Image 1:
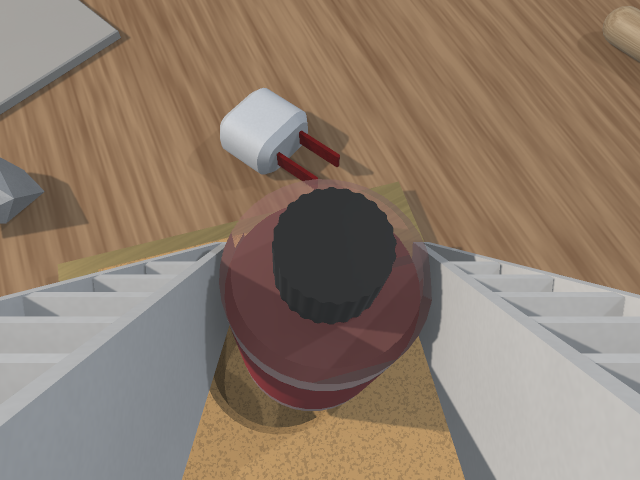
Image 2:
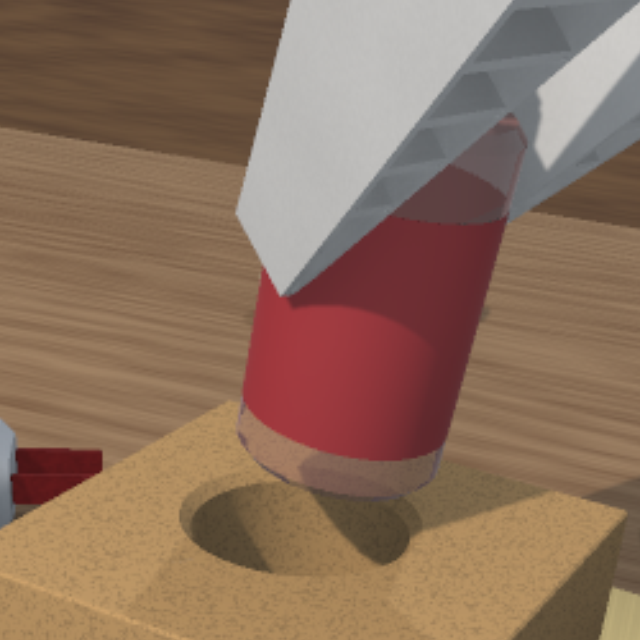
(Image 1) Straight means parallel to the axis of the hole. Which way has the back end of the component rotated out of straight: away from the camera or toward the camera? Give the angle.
Toward the camera, 8°
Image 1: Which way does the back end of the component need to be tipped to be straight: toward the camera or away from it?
The back end needs to be tipped away from the camera.
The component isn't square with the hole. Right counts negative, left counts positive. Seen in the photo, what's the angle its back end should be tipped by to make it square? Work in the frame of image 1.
3°
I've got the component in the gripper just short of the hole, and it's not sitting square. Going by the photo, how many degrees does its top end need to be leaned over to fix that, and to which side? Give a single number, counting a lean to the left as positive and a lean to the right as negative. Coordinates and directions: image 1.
3°
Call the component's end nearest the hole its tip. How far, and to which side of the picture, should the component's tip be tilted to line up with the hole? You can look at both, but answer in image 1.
3° to the right
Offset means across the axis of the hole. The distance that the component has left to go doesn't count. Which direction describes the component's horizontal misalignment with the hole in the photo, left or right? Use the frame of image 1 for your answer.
Right
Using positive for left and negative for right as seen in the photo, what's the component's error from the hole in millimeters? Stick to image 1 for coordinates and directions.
-8 mm
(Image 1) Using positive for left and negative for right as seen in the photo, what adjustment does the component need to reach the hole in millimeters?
+8 mm
